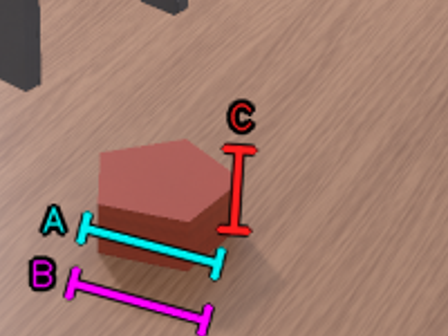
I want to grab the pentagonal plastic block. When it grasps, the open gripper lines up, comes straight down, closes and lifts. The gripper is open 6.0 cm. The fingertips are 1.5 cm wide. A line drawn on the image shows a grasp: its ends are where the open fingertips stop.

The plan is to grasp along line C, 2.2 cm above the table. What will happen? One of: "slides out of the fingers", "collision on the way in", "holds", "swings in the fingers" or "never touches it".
slides out of the fingers
